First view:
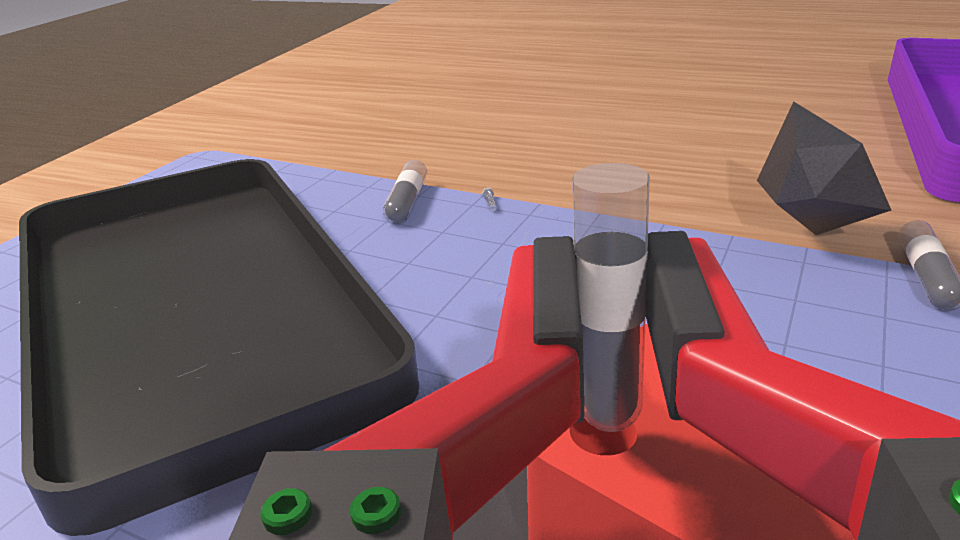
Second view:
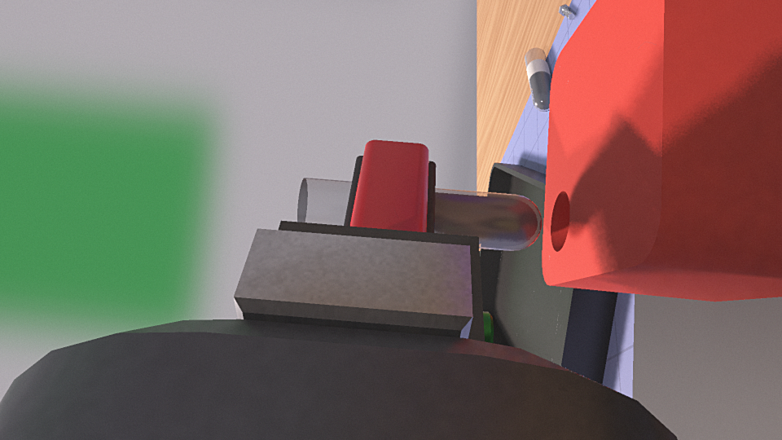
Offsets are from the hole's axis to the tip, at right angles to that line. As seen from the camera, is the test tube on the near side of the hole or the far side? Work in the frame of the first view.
near

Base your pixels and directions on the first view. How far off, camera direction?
2 mm too close to the camera.

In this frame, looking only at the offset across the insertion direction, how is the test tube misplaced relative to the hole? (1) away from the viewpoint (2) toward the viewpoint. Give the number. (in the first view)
2

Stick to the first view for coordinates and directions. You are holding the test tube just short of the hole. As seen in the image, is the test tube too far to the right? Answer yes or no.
Yes

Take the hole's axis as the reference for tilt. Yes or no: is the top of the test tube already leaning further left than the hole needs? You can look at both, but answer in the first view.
yes
